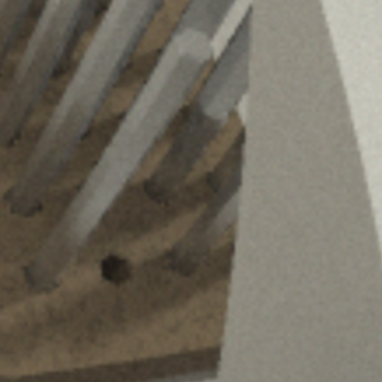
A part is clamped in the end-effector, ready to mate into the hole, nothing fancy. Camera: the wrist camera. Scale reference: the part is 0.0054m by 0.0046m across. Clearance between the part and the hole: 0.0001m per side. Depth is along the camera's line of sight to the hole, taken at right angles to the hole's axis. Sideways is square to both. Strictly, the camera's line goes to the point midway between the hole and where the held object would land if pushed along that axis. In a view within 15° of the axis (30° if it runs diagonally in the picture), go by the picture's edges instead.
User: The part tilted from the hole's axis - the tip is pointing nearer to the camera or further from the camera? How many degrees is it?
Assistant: 0°
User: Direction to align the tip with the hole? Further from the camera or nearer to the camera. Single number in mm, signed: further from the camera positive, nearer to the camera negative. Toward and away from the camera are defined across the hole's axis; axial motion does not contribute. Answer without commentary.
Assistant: -2
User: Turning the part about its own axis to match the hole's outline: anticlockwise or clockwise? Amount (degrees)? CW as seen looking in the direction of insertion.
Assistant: Unclear from this view: somewhere between 14° clockwise and 15° anticlockwise. A closer look or another angle would help.
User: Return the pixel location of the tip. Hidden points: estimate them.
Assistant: [213, 105]
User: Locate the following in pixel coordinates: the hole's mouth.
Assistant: [115, 267]
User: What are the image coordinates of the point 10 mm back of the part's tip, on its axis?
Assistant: [245, 57]
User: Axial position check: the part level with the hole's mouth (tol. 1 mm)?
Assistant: No
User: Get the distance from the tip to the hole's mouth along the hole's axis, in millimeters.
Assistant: 38
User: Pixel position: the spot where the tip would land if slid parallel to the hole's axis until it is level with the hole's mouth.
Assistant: [110, 251]
